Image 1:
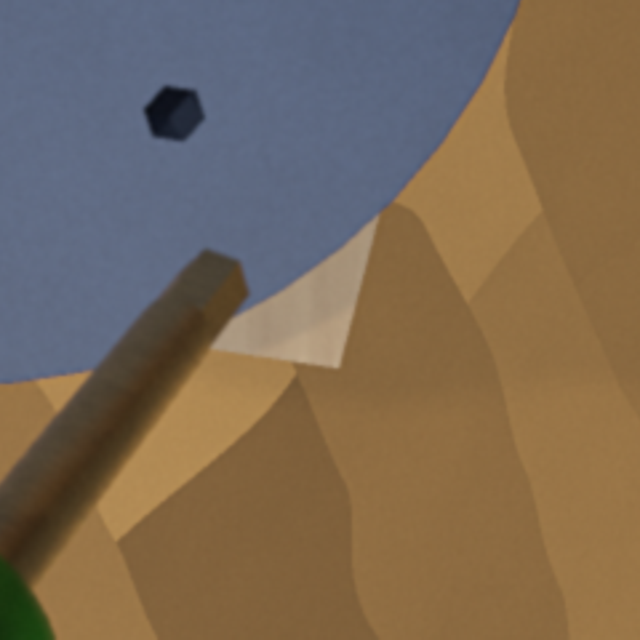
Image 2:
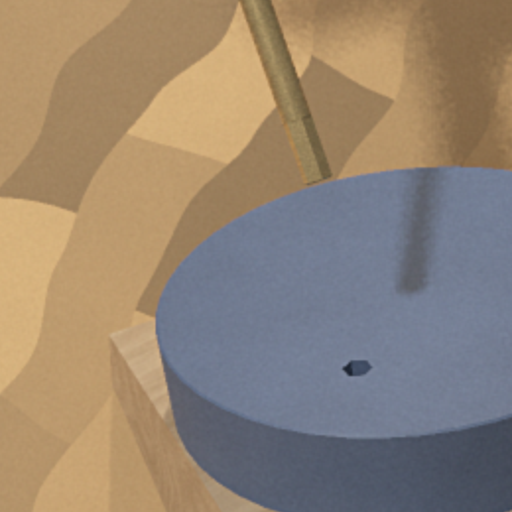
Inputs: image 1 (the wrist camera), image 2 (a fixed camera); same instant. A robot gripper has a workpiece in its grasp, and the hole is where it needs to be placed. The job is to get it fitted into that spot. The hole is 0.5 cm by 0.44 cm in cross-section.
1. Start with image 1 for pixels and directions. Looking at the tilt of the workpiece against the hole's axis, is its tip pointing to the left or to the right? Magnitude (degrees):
Right, 28.7 degrees
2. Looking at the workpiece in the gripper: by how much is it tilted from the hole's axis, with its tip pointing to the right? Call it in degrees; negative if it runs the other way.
28.7
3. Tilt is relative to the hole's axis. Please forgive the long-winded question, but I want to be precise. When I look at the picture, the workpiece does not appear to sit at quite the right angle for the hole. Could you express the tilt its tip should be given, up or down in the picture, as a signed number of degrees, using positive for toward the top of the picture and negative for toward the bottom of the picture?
+2.5°
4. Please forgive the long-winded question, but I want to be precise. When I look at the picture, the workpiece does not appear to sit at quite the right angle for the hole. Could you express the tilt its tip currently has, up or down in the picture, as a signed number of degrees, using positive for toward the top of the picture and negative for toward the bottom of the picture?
-2.5°
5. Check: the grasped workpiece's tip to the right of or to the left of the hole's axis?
Left
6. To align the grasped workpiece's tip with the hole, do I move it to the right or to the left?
Right
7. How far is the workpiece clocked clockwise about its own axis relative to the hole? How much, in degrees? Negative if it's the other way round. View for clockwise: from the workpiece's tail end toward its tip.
0.8
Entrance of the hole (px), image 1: (174, 113)
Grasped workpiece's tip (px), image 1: (216, 280)
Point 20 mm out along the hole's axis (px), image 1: (241, 214)
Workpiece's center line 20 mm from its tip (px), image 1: (129, 391)
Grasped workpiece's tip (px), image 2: (318, 181)
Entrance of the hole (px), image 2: (357, 368)
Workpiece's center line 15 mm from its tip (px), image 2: (286, 88)
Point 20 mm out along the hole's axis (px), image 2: (343, 261)
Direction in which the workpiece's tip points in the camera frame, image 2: [0.34, 0.94, 0.07]
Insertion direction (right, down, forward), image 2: [0.16, 0.84, 0.52]
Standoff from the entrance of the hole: 32.0 mm
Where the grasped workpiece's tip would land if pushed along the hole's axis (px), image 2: (343, 354)
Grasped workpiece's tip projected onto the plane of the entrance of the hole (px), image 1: (112, 108)
